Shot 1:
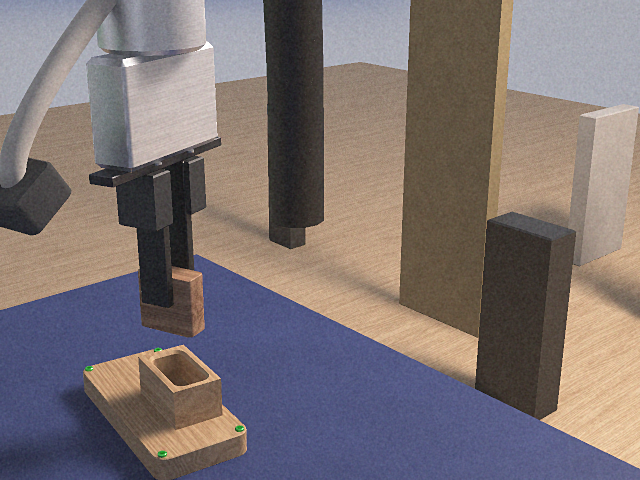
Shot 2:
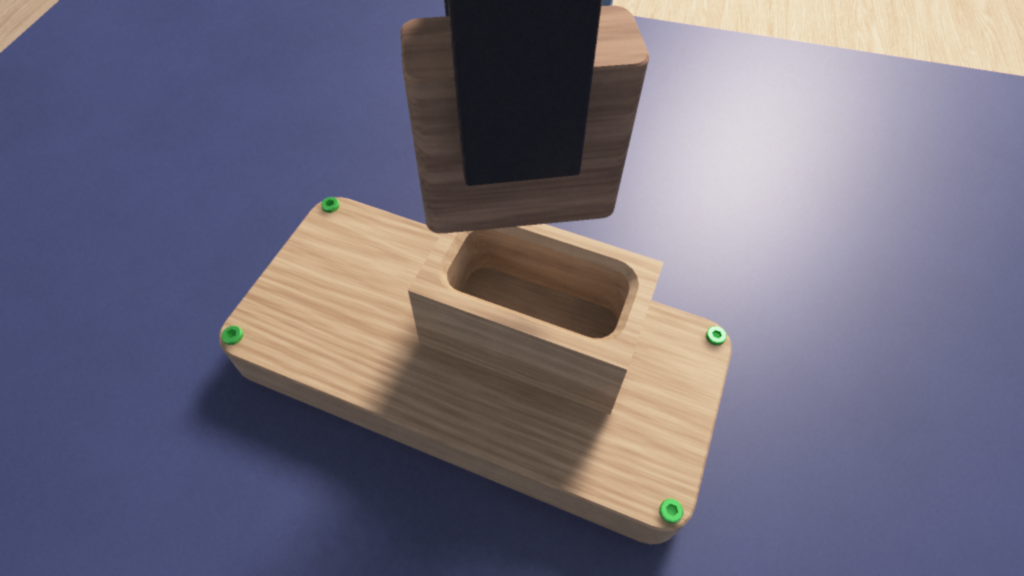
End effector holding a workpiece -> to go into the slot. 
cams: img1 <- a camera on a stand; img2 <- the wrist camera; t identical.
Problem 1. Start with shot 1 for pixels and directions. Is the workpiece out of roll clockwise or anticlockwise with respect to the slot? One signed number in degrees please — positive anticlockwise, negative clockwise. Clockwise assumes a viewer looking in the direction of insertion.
30
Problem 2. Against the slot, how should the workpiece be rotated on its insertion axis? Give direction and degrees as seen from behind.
Clockwise 30°
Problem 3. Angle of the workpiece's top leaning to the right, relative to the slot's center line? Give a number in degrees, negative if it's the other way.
0
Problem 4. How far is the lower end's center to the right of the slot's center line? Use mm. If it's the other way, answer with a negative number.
-2.2
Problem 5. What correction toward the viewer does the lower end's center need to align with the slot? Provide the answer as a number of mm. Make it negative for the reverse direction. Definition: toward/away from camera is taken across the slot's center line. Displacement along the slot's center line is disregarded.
6.0
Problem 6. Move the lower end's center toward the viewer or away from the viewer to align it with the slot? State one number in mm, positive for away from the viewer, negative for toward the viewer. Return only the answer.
-6.0
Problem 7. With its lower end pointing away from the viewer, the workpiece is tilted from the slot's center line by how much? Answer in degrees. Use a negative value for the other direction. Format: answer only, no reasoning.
0
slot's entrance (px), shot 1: (178,367)
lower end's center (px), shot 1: (172,327)
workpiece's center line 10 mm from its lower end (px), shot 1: (172,313)
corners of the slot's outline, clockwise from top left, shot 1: (149,357), (179,349), (209,377), (178,386)
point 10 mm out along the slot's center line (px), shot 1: (177,353)
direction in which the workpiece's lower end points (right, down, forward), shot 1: [0.00, 0.94, 0.35]
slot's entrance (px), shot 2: (538,276)
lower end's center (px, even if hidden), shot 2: (517,196)
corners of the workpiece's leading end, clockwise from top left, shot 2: (424,177), (598,162), (614,216), (428,234)
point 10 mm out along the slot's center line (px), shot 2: (540,252)
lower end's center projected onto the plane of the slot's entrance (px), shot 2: (515,267)
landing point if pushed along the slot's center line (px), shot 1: (175,363)
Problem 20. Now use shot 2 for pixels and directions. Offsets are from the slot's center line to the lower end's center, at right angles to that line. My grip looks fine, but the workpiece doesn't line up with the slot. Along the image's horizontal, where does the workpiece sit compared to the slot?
To the left of it.
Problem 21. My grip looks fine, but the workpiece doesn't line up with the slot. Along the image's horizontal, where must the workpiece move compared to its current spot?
To the right of it.
